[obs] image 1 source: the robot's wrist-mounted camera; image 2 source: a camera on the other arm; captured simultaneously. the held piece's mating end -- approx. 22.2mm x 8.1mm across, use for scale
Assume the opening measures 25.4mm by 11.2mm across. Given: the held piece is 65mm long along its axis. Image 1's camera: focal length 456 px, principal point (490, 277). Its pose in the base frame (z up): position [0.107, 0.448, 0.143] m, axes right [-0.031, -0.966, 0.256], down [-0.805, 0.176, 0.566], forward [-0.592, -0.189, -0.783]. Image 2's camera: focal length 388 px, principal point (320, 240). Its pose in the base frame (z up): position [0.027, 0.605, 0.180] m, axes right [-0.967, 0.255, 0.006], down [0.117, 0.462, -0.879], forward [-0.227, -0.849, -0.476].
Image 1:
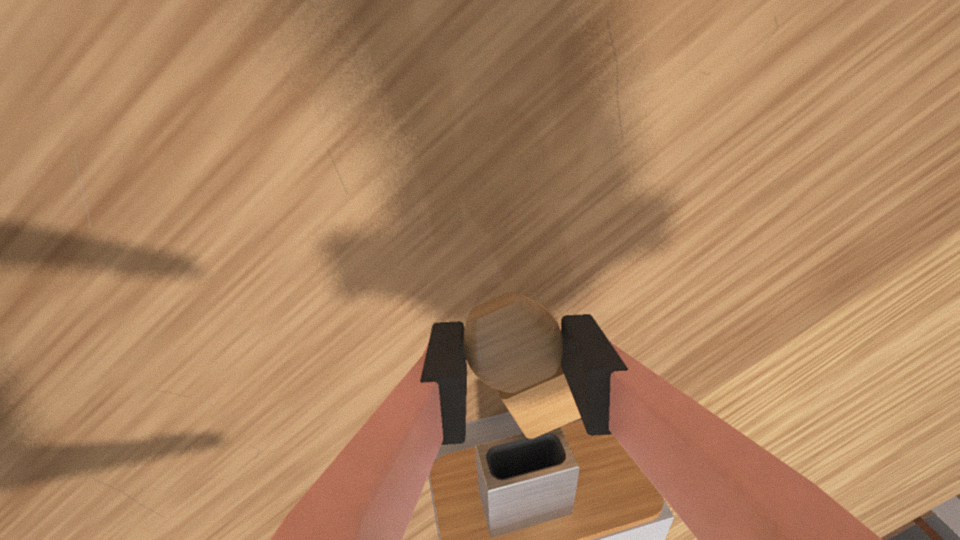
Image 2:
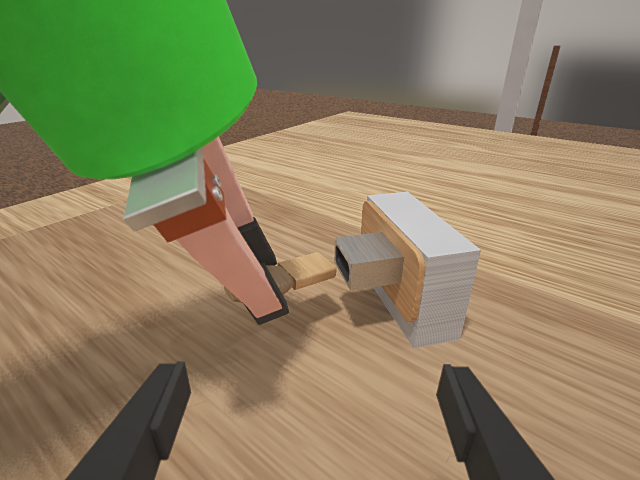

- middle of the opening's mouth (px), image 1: (525, 455)
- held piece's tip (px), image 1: (552, 418)
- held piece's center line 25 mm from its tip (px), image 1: (533, 383)
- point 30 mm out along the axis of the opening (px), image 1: (527, 399)
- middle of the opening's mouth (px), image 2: (341, 263)
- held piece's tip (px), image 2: (326, 264)
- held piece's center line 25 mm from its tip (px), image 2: (292, 274)
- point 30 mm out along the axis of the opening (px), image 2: (292, 269)
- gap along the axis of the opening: 6.1 mm
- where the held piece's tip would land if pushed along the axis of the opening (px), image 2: (335, 263)
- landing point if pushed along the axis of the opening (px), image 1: (551, 429)

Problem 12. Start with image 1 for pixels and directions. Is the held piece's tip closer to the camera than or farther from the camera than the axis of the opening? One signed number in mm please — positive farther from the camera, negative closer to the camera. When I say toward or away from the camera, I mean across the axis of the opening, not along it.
+11.7

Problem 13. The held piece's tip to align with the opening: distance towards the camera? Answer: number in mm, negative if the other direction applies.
+11.7

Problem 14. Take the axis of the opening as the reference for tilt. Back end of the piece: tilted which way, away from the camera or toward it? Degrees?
Toward the camera, 11.3°

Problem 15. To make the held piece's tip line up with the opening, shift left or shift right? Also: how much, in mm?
8.6 mm left

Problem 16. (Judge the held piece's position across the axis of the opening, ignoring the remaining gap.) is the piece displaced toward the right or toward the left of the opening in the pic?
toward the right

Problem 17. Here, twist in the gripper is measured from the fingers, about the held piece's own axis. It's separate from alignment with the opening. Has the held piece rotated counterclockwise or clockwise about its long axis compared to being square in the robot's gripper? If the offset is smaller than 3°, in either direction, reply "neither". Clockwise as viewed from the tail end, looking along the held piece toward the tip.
counterclockwise

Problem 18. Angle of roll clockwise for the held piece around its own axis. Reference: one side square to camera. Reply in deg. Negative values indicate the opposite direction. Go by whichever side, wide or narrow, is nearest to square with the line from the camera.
+5.1

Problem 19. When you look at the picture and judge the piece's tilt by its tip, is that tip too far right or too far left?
The tip is too far right.

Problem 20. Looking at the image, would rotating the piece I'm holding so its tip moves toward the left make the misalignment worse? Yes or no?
No
